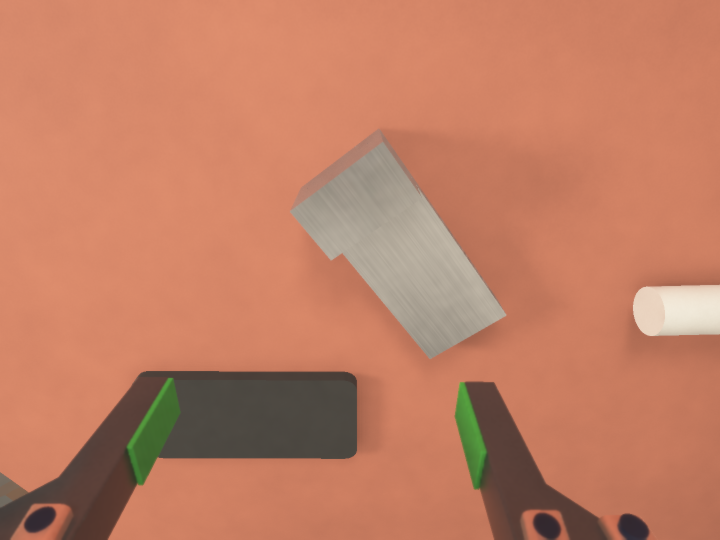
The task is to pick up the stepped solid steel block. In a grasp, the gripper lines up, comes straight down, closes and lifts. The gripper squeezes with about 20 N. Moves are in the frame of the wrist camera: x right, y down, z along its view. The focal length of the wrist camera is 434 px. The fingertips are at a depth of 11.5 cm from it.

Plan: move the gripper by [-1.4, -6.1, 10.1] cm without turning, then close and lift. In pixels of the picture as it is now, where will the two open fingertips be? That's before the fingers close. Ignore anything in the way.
[235, 214] and [384, 216]

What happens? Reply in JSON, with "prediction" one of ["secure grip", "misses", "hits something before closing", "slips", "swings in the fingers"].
{"prediction": "hits something before closing"}

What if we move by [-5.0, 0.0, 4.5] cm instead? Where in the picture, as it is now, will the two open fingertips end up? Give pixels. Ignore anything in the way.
[94, 359] and [295, 362]

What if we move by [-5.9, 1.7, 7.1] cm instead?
[110, 385] and [283, 388]

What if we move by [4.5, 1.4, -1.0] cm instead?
[344, 467] and [650, 471]
